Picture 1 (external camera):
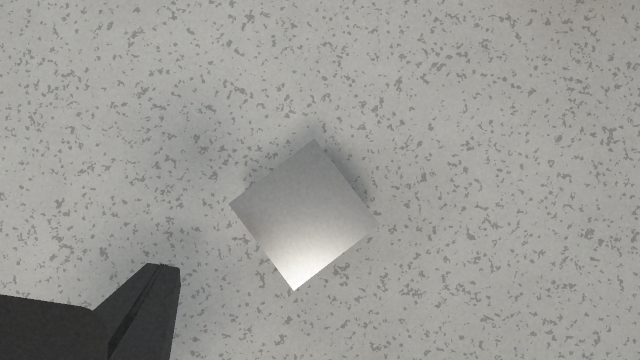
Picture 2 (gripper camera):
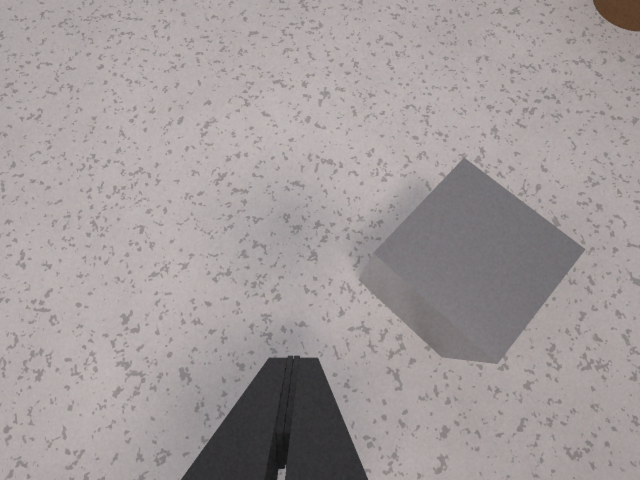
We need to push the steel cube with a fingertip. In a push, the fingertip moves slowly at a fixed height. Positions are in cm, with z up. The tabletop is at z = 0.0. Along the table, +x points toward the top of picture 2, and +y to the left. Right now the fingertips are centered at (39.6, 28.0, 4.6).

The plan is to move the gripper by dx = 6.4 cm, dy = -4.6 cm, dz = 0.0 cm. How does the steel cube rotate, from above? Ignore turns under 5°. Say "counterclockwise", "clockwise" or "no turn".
clockwise

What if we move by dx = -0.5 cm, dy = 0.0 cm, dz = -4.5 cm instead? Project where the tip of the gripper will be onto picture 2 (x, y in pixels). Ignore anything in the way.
(301, 374)

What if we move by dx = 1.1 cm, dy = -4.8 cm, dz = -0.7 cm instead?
(422, 337)

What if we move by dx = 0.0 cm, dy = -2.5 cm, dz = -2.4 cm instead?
(357, 366)

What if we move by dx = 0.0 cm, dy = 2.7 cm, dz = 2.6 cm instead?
(188, 377)

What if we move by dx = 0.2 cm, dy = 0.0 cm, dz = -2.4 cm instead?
(299, 360)

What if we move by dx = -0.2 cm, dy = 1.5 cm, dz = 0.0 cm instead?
(250, 377)

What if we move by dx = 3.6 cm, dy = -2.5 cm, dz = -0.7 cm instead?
(361, 273)

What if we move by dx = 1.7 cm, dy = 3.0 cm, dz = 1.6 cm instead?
(196, 318)
